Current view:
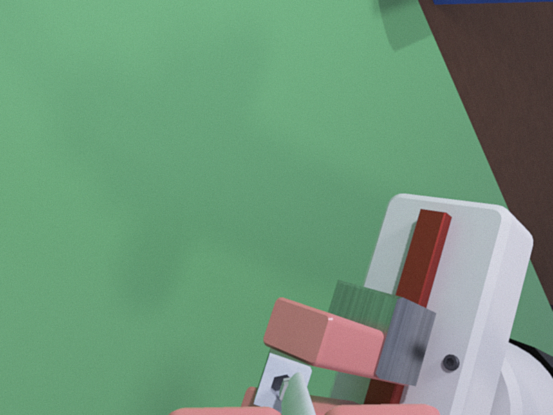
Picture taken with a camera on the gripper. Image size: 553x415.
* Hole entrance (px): (282, 387)
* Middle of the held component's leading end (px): (292, 388)
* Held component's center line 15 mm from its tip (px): (293, 401)
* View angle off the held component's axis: 9.2°
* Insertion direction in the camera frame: [0.00, 0.17, 0.99]
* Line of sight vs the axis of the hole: 9.0°
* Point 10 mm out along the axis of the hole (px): (283, 395)

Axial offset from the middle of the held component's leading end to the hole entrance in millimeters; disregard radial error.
Can't tell exactly from nearly end-on: roughly 0 to 6 mm. A look from the side would help.
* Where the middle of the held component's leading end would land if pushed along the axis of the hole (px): (291, 387)

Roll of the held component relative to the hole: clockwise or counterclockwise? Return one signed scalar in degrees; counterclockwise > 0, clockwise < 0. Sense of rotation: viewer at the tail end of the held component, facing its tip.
-2.0

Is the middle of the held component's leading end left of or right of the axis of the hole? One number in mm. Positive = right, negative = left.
2.0

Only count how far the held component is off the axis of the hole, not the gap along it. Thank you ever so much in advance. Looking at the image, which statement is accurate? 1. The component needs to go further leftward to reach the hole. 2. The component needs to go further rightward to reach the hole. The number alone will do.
1

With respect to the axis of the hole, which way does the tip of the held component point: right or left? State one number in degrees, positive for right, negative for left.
0.0
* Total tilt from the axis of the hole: 0.0°
